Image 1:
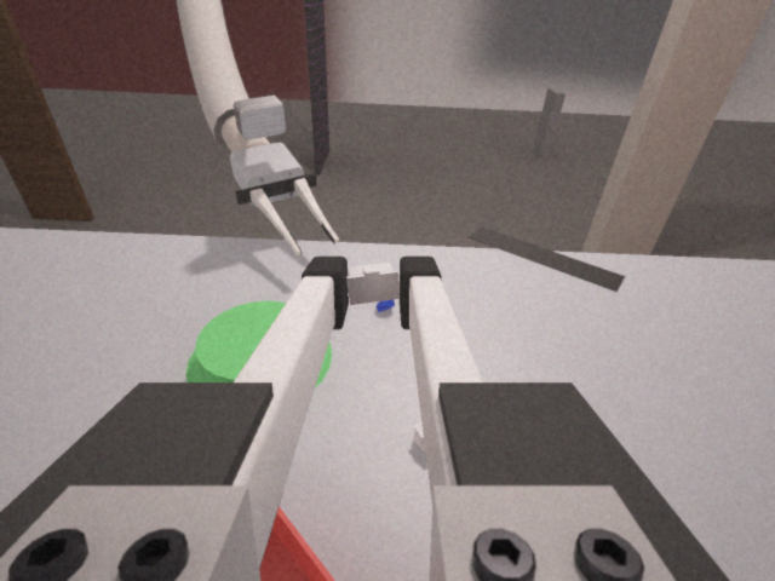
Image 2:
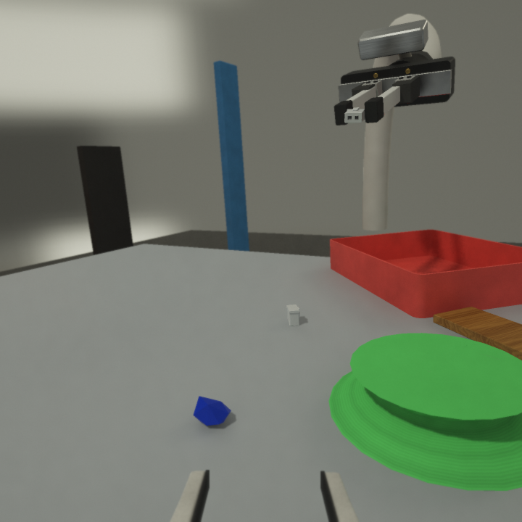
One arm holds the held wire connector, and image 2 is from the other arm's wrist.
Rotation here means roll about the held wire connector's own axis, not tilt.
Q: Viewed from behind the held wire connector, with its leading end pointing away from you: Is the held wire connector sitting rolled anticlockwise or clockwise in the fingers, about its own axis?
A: Anticlockwise
